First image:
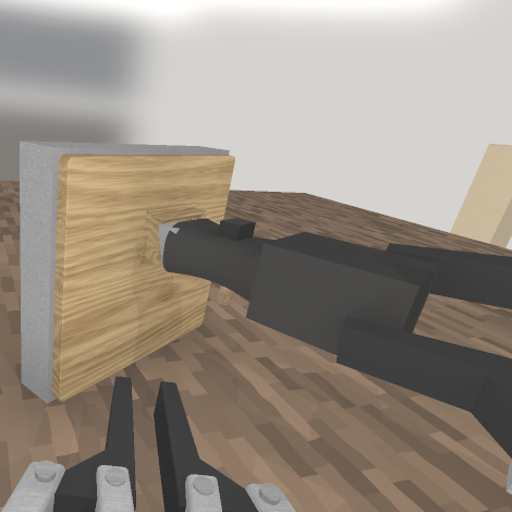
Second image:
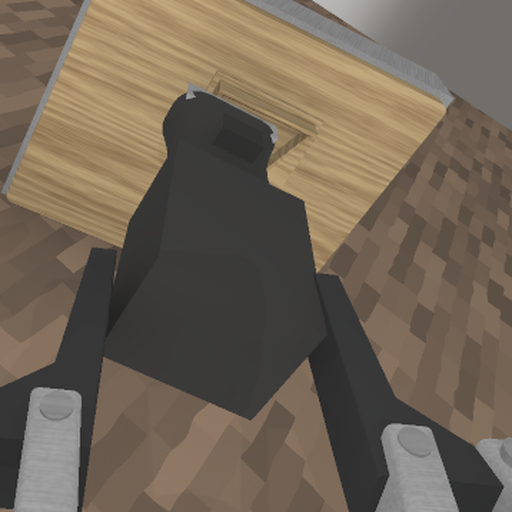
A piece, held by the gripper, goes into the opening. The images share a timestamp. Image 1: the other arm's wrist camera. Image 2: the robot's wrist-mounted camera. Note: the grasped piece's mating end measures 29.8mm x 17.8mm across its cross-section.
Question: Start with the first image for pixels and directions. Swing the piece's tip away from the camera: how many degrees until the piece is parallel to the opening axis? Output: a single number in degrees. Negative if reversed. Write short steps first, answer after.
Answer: If it were straight, the piece would be seen about 58° from end-on
It's seen about 56° from end-on
Its rear end leans 58 - 56 = 2° closer to the camera, so its tip points farther from the camera
=> -2

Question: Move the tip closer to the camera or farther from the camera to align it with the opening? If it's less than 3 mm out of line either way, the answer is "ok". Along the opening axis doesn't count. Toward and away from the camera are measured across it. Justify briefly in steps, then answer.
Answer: The first image: tip at (176, 241), opening at (182, 238)
The second image: tip at (218, 126), opening at (252, 139)
Let g be the gap along the axis, d the offset away from the first image's camera, and s the offset downward in the first image
s ≈ 2.1 mm
In the first image it looks -2.0 mm out along the axis: 0.86 g + 0.52 d = -2.0
In the second image it looks -9.7 mm across the axis (right is positive): 0.61 d - 0.79 s = -9.7
Solving: g = 5.6 mm, d = -13.2 mm
=> Farther
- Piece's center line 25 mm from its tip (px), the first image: (227, 257)
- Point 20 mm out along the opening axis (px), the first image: (220, 249)
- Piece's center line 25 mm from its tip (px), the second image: (216, 168)
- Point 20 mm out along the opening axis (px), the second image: (255, 174)
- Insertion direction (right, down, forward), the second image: [0.05, -0.48, 0.88]
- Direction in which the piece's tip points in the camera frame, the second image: [0.08, -0.45, 0.89]
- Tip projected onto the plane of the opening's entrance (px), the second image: (218, 117)
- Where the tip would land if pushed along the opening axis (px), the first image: (166, 237)

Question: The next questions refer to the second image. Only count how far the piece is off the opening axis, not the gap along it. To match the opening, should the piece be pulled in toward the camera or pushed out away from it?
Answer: Pushed out

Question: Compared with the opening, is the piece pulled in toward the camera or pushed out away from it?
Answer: Pulled in
